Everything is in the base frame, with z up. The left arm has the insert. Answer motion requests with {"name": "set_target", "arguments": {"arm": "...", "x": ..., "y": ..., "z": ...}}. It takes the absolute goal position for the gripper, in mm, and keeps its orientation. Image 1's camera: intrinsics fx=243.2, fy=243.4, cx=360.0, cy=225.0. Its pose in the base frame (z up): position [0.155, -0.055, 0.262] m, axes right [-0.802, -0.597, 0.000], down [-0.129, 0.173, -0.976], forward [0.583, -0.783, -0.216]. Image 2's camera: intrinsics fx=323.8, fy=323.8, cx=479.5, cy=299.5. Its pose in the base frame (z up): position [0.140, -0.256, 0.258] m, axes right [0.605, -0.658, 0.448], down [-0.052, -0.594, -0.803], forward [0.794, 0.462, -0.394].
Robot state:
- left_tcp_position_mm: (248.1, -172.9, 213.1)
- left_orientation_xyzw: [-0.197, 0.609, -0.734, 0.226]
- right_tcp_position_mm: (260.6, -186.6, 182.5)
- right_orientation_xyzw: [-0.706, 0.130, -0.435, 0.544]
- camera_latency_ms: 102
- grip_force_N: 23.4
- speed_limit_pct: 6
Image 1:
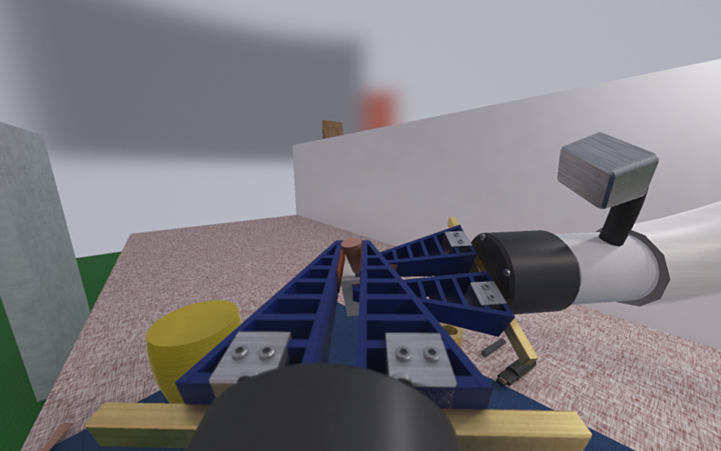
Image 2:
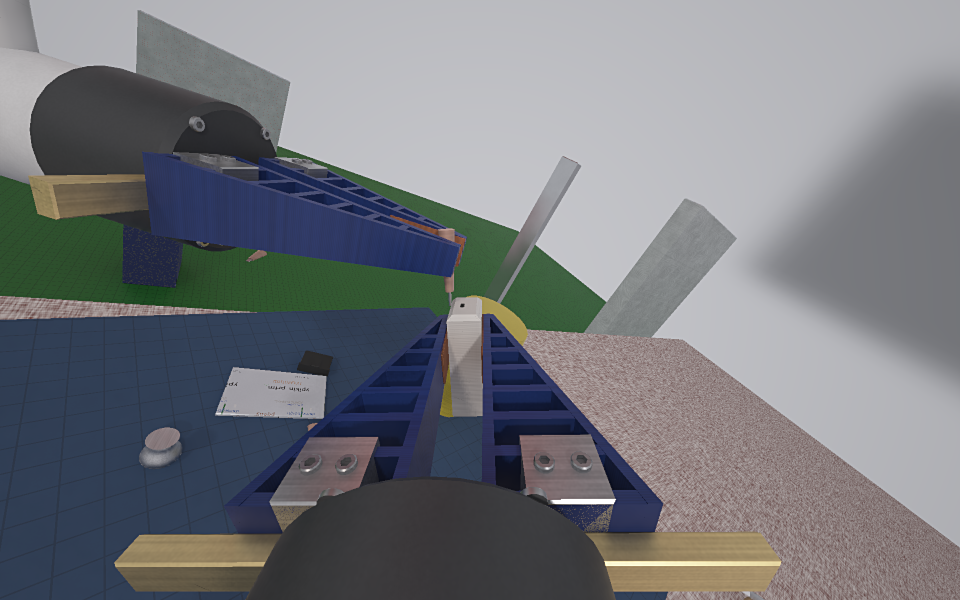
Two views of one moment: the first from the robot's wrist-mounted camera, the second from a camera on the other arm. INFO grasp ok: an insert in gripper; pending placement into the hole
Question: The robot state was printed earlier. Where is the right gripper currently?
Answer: (260.6, -186.6, 182.5)
